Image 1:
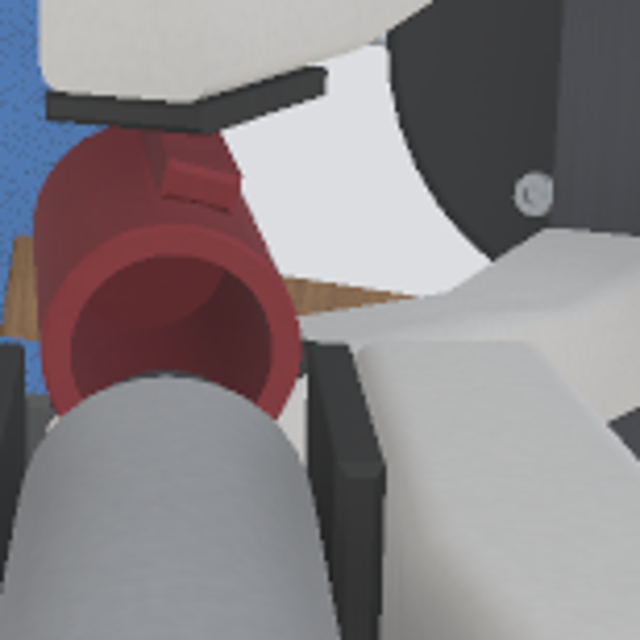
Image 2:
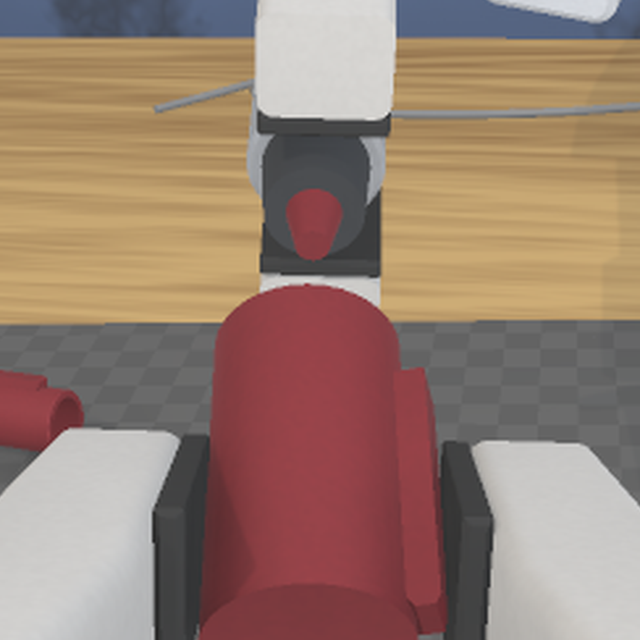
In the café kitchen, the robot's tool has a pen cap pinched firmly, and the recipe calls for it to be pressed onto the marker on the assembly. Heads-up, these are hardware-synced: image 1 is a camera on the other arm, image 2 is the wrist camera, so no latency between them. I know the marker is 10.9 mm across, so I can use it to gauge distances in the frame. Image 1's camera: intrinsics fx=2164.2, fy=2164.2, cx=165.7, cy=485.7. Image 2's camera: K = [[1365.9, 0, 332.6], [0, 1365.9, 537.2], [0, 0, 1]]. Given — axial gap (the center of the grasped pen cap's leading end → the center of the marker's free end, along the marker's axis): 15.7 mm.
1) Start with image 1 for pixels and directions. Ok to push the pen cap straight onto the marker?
Not yet. Tilt the pen cap's rear end 4° right, pivoting on its leading end. Then push it straight on.
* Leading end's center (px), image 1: (171, 353)
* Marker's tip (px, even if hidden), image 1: (166, 431)
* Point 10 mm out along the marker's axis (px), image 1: (166, 378)
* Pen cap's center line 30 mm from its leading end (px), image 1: (140, 230)
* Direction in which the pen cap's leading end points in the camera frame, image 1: [0.07, 0.36, -0.93]
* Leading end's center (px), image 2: (307, 352)
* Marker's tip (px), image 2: (312, 246)
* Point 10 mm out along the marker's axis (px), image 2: (309, 313)
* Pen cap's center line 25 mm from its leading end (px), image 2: (308, 589)
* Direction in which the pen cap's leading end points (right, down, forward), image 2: [-0.01, -0.79, 0.62]
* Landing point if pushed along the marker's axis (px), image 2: (312, 242)
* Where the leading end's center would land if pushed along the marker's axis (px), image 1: (172, 432)
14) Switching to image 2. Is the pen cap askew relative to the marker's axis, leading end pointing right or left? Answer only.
Left
